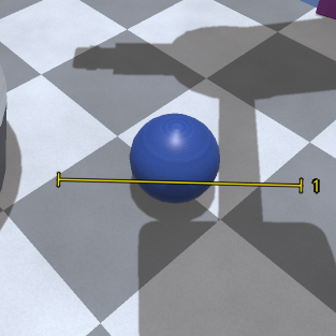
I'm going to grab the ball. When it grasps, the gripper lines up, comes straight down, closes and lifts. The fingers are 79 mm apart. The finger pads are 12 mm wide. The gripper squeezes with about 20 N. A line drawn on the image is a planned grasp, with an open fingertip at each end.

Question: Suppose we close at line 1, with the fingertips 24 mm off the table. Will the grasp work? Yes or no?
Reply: No
